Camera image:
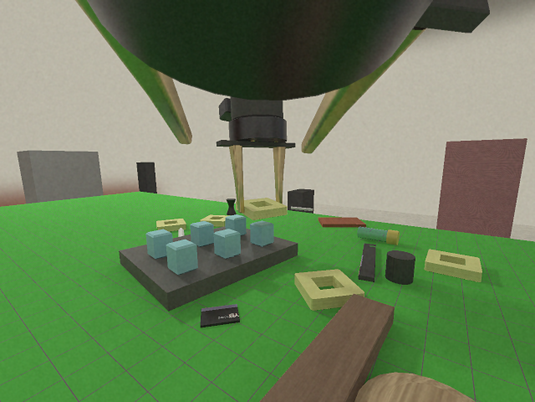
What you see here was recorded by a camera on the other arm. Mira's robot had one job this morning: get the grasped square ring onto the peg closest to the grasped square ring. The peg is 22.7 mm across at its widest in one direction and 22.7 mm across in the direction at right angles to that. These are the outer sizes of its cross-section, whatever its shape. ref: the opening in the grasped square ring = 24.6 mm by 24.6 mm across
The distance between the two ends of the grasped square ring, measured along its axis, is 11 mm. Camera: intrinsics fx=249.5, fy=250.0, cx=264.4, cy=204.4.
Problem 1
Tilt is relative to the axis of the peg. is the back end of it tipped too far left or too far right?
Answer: right
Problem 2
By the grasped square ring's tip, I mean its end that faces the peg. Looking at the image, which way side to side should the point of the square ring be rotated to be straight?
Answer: Right
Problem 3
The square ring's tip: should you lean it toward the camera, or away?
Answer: toward
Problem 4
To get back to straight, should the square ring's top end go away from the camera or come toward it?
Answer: Away
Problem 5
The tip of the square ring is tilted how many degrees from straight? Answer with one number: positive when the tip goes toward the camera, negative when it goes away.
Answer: -6°
